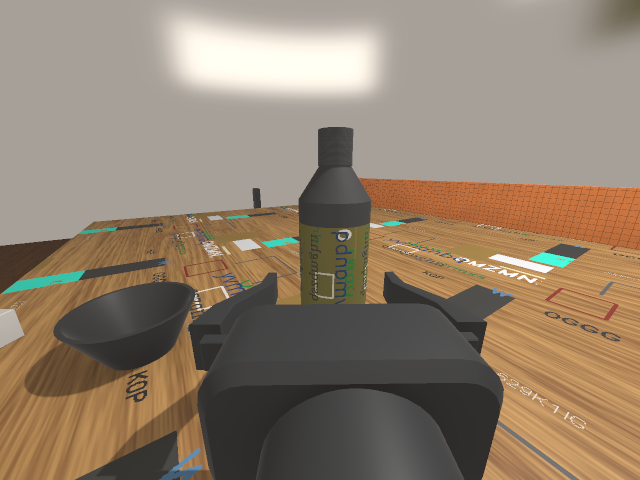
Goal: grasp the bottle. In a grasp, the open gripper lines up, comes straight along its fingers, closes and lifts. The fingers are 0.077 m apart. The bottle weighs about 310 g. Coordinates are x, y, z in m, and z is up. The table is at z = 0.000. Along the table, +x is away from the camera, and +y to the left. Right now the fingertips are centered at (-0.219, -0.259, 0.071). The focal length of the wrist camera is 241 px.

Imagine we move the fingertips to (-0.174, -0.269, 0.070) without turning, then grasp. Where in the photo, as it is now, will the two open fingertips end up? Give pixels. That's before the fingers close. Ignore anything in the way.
(297, 263) and (382, 262)

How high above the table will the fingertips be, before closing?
0.070 m

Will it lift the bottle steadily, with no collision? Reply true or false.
true

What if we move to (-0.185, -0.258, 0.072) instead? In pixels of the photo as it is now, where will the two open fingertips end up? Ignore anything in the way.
(283, 266) and (372, 265)

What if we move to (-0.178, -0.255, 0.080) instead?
(280, 254) and (368, 253)

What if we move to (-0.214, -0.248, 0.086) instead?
(262, 263) and (368, 262)

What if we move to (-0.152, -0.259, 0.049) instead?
(289, 275) and (365, 274)

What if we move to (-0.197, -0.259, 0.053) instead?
(283, 291) and (375, 291)

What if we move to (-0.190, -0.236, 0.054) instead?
(257, 287) and (346, 287)

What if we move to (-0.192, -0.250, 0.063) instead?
(273, 278) and (364, 277)

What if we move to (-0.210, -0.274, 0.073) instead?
(299, 276) and (401, 276)
